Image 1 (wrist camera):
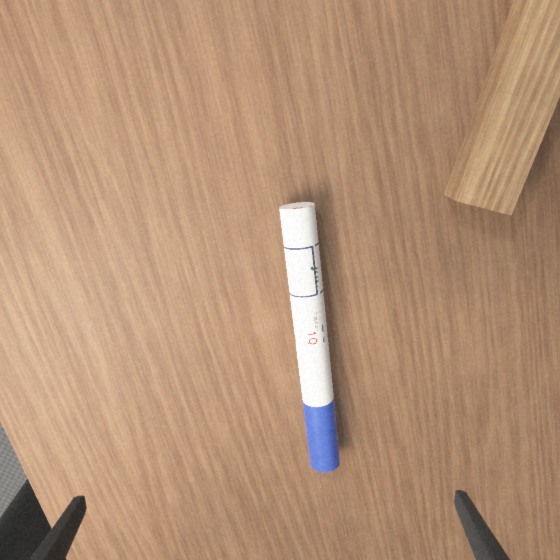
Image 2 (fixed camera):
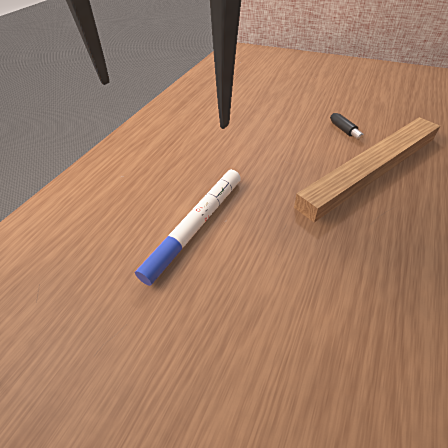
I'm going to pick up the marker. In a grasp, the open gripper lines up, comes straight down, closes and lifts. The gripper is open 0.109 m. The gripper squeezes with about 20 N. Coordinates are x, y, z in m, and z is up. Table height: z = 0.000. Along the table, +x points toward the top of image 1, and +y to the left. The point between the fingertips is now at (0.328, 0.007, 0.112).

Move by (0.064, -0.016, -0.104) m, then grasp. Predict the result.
It's held firmly, and lifts cleanly.

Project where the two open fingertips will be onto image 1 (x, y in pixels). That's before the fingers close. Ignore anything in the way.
(188, 217) and (429, 212)

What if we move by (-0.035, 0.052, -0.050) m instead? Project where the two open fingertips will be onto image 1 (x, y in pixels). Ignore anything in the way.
(16, 480) and (278, 476)

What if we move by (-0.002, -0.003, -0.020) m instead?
(117, 463) and (443, 458)

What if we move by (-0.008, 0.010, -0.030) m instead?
(93, 458) and (396, 453)

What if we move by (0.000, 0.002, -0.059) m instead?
(134, 394) and (400, 389)
